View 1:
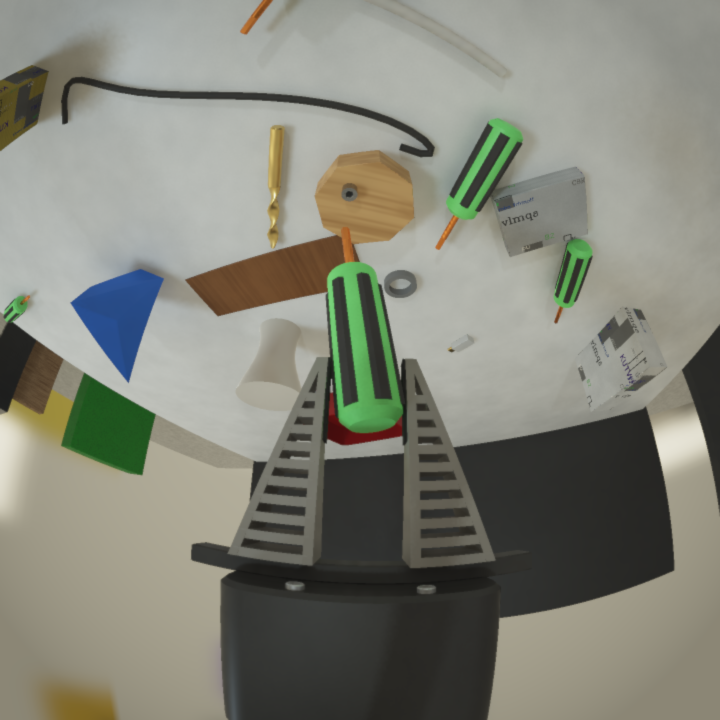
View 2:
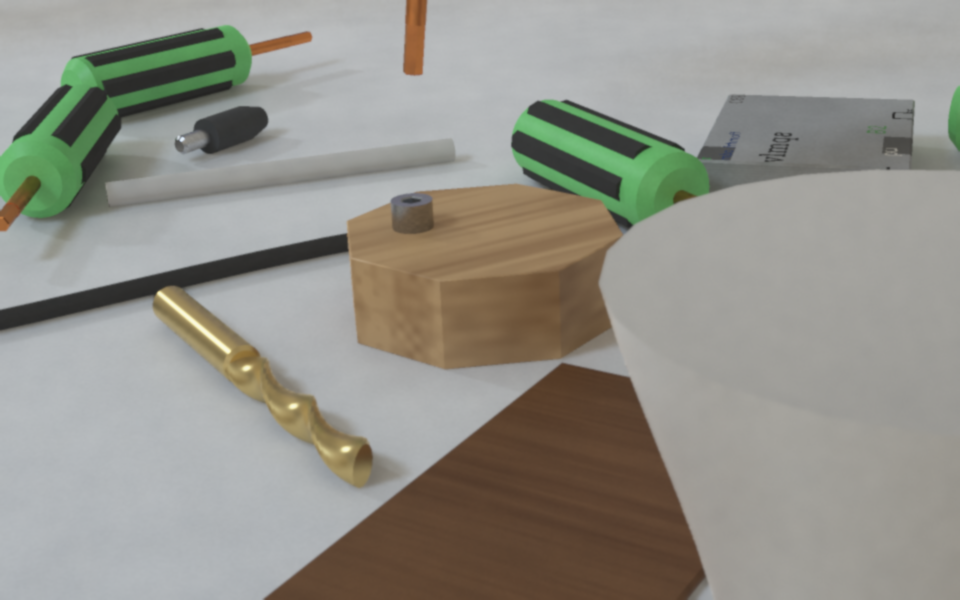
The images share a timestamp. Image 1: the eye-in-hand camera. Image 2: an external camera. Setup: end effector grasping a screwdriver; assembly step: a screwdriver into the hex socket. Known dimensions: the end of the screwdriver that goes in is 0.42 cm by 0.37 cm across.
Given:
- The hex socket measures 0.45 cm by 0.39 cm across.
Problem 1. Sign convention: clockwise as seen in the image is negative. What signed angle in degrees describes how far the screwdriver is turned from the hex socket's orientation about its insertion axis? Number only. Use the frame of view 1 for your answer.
14

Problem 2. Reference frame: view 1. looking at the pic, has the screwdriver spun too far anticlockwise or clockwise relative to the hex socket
anticlockwise

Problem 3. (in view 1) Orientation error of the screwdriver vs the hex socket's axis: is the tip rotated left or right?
left

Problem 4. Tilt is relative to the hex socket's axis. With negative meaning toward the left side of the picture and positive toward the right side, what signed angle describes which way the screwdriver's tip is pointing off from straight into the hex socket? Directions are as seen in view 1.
-7°

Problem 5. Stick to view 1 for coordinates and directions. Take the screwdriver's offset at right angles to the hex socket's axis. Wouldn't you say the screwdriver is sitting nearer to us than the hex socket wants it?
No

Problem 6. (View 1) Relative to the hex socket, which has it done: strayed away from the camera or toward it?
away

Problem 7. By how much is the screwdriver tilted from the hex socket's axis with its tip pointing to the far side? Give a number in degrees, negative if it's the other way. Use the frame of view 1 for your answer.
-1

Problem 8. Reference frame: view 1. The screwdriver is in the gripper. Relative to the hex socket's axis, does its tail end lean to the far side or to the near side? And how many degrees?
1° to the far side
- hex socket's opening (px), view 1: (349, 194)
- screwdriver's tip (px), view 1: (345, 229)
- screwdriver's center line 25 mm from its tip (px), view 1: (349, 263)
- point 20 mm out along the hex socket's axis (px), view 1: (348, 213)
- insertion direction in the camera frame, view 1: [0.01, -0.86, 0.52]
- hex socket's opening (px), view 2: (411, 199)
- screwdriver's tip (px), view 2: (412, 74)
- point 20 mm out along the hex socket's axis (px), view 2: (405, 107)
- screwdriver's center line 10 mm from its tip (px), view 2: (415, 24)
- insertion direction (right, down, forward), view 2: [0.04, 0.92, 0.38]
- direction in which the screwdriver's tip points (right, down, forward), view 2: [-0.07, 0.94, 0.33]
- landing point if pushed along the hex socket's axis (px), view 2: (420, 205)
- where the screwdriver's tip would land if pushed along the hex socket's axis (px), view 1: (347, 201)

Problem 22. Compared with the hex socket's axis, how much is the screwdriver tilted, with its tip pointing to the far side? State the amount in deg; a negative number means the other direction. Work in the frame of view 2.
-3
